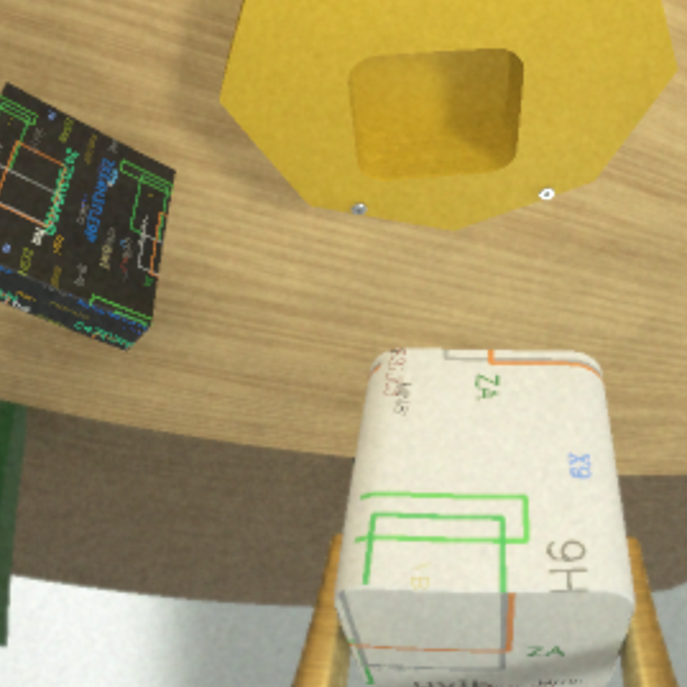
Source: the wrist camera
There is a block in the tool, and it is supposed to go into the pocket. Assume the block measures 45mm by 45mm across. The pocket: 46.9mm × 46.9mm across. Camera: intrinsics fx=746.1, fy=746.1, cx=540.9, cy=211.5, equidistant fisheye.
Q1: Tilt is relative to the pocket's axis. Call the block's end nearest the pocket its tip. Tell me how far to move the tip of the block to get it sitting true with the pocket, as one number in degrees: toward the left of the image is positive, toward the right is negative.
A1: 8°

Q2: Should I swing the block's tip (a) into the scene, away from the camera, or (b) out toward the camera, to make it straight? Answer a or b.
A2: b

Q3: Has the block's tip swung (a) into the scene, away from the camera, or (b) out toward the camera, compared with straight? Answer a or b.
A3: a

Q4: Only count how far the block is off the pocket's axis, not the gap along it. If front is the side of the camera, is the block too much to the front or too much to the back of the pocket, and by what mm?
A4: Too much to the back, 2.5 mm.
